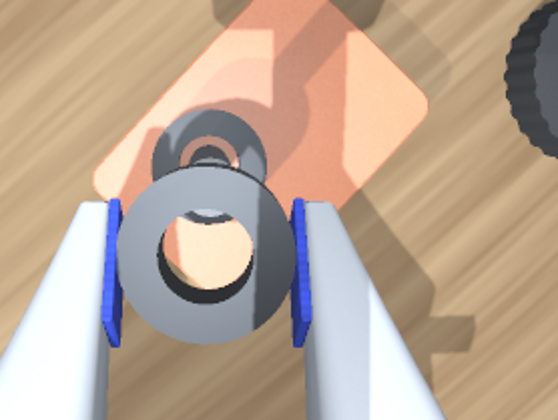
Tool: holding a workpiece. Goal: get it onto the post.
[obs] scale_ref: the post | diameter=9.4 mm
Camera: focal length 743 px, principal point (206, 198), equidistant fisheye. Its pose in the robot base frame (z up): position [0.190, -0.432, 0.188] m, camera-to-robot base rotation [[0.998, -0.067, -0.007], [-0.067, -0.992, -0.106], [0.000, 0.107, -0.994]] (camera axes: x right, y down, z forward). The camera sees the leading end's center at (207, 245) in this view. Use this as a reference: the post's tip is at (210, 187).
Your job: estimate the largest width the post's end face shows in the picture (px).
59 px

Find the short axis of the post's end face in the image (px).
58 px

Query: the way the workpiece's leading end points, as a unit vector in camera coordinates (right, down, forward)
[0.04, -0.11, 0.99]

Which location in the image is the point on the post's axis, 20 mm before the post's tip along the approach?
(211, 201)

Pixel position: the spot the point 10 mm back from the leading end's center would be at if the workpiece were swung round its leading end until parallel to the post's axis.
(208, 257)

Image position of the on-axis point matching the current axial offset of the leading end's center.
(210, 188)

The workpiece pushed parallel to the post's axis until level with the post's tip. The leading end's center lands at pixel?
(207, 243)

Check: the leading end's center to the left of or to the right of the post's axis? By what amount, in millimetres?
left, 0.4 mm

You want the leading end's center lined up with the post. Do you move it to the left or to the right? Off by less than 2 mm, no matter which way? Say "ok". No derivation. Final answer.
ok

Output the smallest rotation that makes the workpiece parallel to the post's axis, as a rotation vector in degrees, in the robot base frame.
[0, 2, 0]

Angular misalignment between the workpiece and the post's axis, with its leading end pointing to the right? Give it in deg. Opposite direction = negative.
2.1

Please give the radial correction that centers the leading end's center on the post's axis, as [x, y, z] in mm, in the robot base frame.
[1.0, 9.1, 0.0]

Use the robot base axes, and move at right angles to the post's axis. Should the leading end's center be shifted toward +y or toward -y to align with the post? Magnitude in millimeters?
+y, 9.1 mm

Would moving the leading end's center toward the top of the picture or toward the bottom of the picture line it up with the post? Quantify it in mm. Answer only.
up, 9.1 mm

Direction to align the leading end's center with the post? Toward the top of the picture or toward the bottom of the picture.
up
